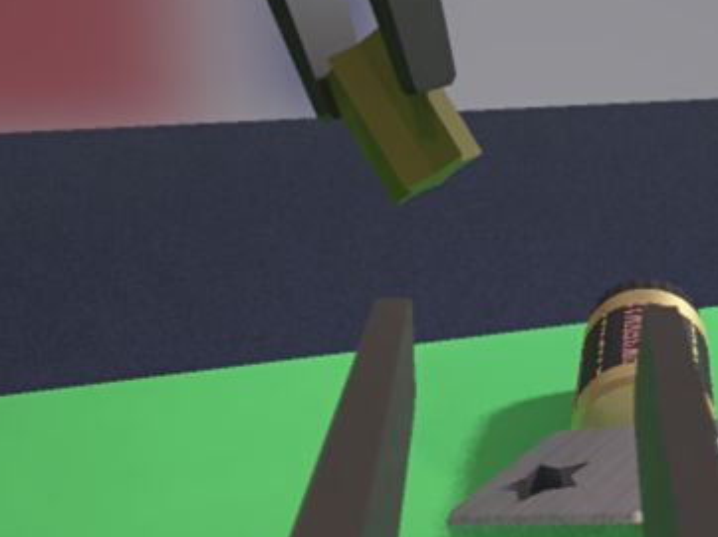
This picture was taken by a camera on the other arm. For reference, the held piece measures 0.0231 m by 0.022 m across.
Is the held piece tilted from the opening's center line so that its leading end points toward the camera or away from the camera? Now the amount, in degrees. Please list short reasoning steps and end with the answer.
If it were straight, the held piece would be seen about 88° from end-on
It's seen about 98° from end-on
Its rear end leans 98 - 88 = 10° away from the camera, so its leading end points toward the camera
Final answer: Toward, 10°

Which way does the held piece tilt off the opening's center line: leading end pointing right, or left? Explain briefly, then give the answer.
Leading end at [437, 177]
30 mm back along its center line: [367, 61]
If it were straight, that would be at [396, 43]
The difference has a component of 34.1 px left
At about 4.55 px/mm, that's 34.1 / 4.55 = 7.5 mm
Its rear end leans asin(7.5 / 30) = 14° that way, so its leading end points right
Final answer: Right
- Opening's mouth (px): [543, 480]
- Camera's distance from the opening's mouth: 26.6 cm
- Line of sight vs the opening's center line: 71°

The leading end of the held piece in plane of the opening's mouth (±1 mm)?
No
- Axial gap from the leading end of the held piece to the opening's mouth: 75.8 mm
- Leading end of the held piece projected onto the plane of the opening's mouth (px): [531, 485]
